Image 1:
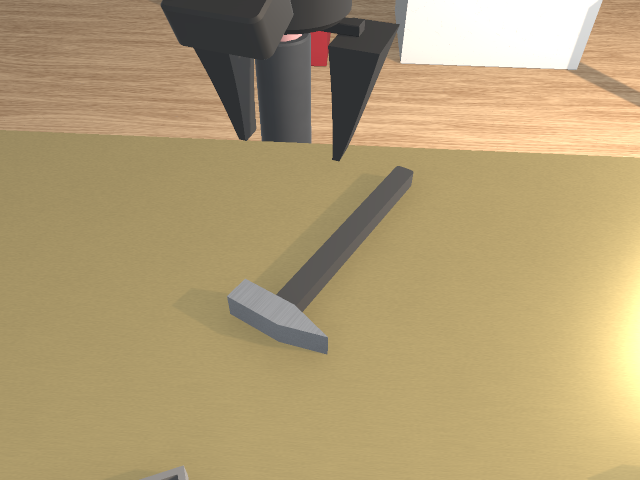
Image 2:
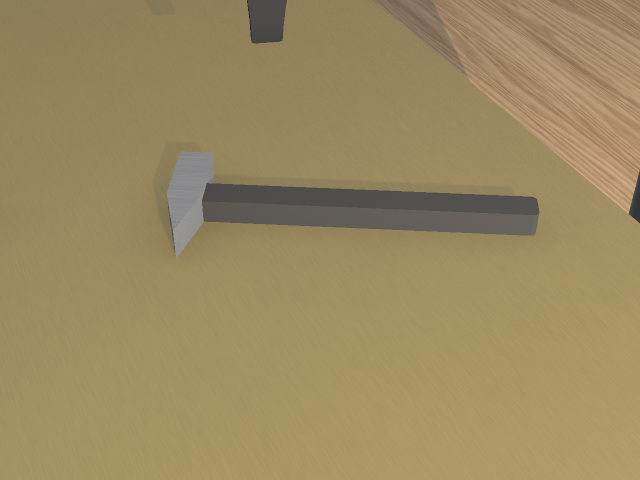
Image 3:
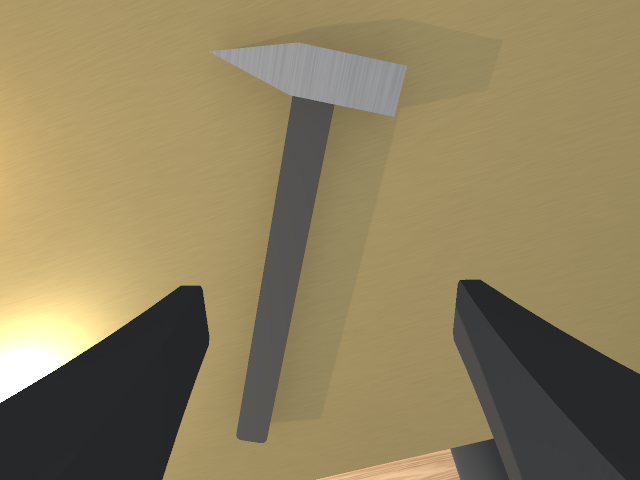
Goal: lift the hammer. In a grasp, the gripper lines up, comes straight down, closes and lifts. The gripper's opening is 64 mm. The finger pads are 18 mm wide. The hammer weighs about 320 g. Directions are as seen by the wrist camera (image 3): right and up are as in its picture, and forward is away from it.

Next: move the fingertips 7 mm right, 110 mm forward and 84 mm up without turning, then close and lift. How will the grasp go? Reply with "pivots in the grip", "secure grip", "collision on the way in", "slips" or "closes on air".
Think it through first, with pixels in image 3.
Open fingertips: [276, 111] and [403, 107]
Their height above the table: 5 mm
Way in: clear.
The fingers overlap it by 17 mm from their tips.
Width at the pads: 53 mm
Once gripped, the pads press on it about 10° from head-on.
Weight: about 320 g
Center of mass: [317, 111], 11 mm horizontally from the middle of where it's gripped
The pads can hold that.
Answer: secure grip
